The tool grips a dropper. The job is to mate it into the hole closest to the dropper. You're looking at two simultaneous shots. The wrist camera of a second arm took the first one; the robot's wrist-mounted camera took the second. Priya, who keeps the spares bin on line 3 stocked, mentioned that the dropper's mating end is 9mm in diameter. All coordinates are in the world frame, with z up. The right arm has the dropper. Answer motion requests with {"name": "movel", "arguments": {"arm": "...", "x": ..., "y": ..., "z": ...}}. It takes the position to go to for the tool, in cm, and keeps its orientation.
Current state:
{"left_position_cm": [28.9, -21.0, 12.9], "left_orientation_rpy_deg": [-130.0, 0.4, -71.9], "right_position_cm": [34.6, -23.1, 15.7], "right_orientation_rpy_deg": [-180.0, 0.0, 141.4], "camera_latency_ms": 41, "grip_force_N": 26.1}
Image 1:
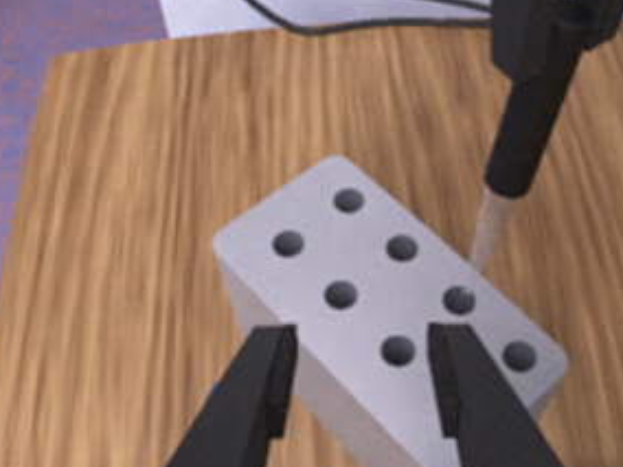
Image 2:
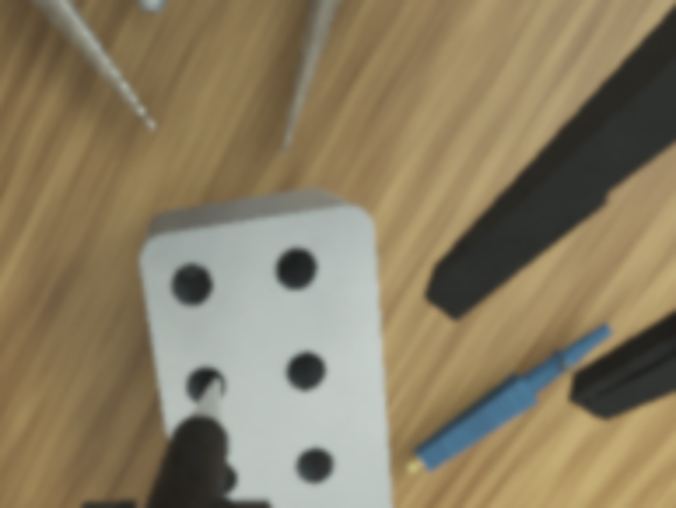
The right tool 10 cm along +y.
{"name": "movel", "arguments": {"arm": "right", "x": 34.6, "y": -13.1, "z": 15.7}}
